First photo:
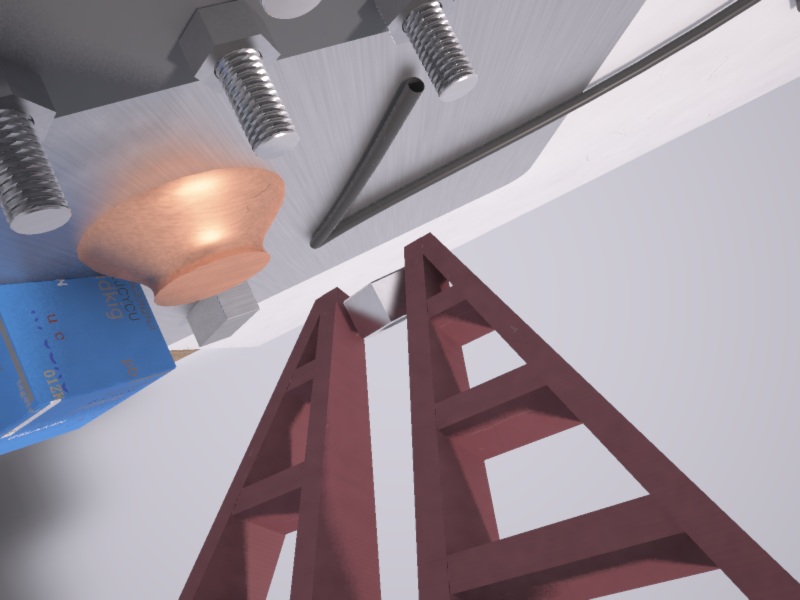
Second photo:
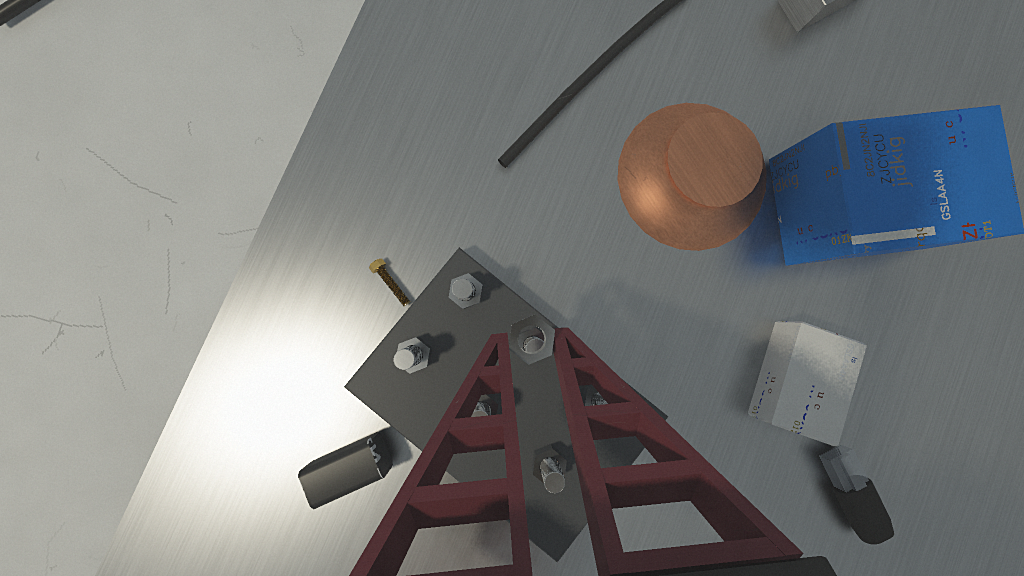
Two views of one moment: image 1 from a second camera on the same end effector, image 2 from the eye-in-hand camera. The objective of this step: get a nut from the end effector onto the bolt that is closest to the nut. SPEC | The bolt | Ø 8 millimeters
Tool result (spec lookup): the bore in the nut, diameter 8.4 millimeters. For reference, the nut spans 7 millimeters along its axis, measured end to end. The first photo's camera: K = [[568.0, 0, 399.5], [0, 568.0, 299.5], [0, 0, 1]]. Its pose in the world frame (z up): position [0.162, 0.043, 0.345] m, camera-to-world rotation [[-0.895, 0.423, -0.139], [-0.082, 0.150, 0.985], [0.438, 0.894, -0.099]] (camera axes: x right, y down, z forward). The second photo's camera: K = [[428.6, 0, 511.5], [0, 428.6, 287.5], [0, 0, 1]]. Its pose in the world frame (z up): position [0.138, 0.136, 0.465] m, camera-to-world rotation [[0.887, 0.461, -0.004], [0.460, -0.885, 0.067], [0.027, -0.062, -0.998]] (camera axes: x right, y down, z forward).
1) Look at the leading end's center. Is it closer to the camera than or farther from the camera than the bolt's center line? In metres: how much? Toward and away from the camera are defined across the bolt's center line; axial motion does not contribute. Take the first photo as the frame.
Farther, 0.0034 m
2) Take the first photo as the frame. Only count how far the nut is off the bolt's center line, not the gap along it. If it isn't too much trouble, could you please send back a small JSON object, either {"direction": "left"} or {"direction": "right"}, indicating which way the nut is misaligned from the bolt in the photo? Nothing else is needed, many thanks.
{"direction": "right"}
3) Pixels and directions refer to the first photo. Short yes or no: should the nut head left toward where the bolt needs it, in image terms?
Yes
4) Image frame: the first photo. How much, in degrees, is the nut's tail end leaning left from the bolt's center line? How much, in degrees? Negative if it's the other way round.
-1.5
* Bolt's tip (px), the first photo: [278, 147]
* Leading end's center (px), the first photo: [382, 282]
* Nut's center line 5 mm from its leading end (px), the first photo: [396, 309]
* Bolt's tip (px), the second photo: [536, 348]
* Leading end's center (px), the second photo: [530, 338]
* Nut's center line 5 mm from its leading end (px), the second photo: [531, 339]
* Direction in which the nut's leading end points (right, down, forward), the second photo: [0.00, 0.07, 1.00]
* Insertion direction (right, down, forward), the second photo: [-0.03, 0.06, 1.00]
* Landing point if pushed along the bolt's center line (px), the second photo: [525, 334]
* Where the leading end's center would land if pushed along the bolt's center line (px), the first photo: [313, 140]
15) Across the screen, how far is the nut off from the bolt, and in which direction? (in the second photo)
4.0 mm to the left
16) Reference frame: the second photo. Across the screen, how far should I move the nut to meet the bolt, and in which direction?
4.0 mm to the right
